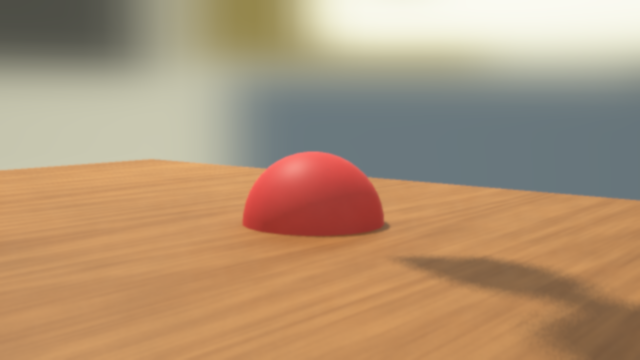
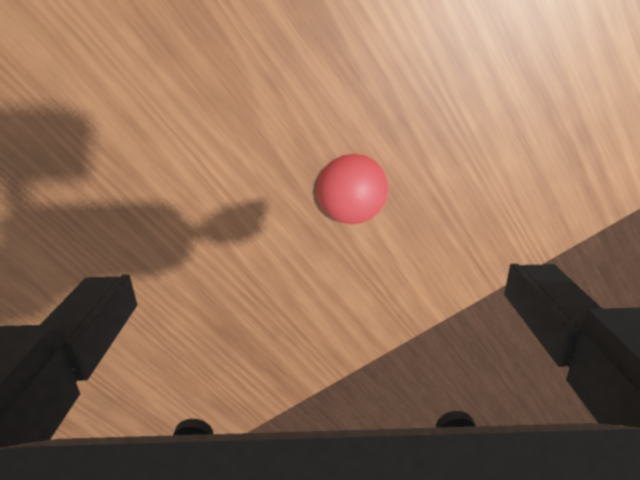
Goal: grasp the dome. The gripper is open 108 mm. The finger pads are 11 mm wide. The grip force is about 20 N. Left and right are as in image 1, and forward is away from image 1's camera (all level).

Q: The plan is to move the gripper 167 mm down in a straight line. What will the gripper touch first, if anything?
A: Nothing
